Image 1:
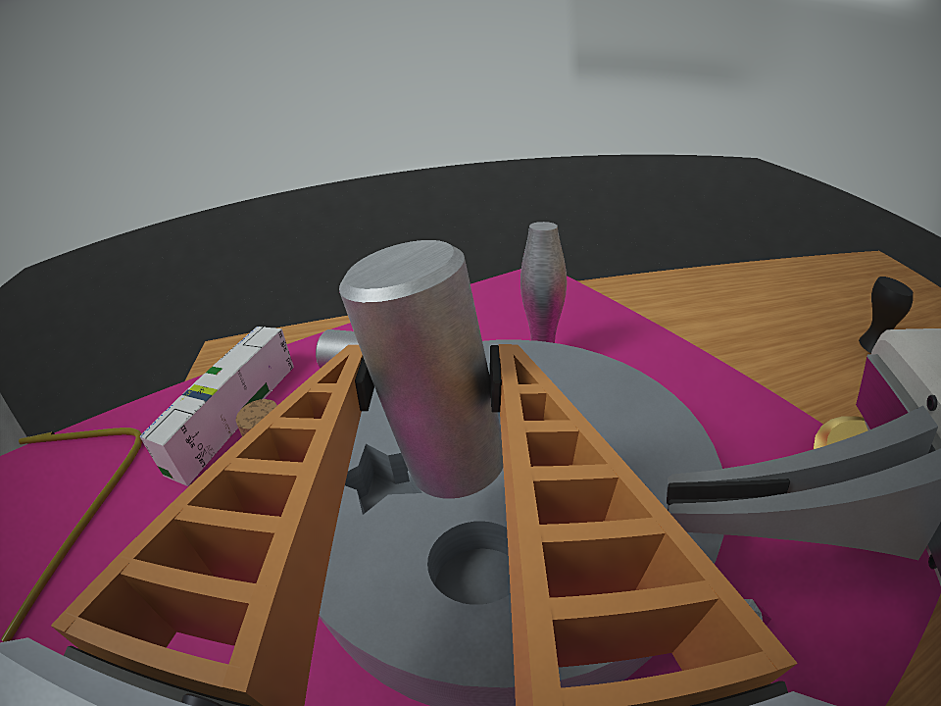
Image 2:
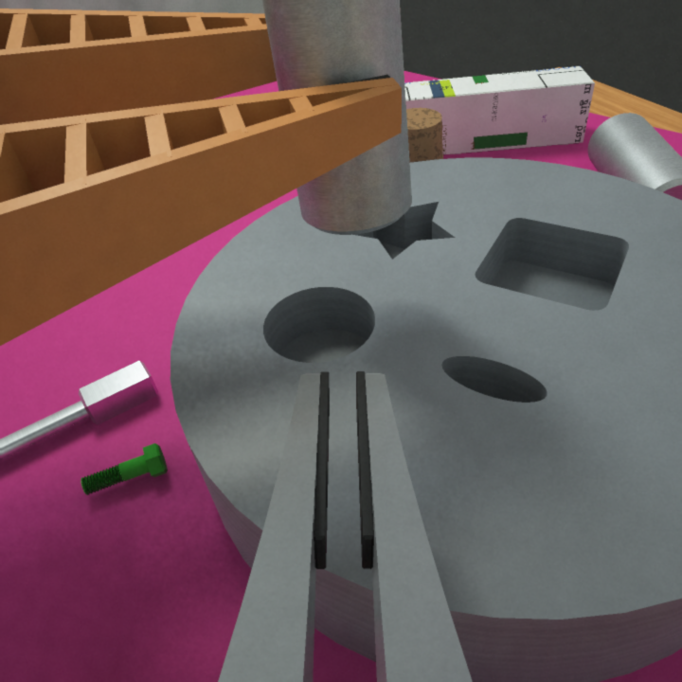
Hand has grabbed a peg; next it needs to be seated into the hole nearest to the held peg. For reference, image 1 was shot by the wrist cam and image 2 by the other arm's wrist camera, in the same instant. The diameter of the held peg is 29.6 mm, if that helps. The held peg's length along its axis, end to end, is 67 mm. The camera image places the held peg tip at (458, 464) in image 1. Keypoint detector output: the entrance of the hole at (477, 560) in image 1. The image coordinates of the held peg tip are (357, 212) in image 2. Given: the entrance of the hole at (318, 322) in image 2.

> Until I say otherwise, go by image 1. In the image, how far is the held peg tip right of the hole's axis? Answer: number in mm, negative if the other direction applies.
-2.3
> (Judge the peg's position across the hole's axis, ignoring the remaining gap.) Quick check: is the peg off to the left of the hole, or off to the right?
It's off to the left.
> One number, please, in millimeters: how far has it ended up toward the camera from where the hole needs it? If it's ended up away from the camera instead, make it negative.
-15.7 mm
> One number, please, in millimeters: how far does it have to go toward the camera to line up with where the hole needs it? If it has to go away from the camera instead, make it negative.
+15.7 mm
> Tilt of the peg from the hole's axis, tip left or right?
right
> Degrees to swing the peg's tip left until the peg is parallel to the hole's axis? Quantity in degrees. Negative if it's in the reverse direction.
7
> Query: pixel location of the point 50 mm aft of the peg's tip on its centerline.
(416, 324)
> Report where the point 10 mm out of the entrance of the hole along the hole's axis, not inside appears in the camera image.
(475, 544)
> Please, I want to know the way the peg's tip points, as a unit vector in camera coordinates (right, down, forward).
[0.19, 0.82, 0.55]
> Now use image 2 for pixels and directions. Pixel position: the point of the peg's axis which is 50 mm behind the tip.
(331, 1)
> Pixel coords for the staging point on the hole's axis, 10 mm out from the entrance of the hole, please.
(314, 296)
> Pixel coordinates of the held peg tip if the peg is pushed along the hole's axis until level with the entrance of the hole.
(364, 301)
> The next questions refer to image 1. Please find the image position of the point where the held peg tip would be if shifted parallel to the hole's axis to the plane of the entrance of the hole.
(466, 524)
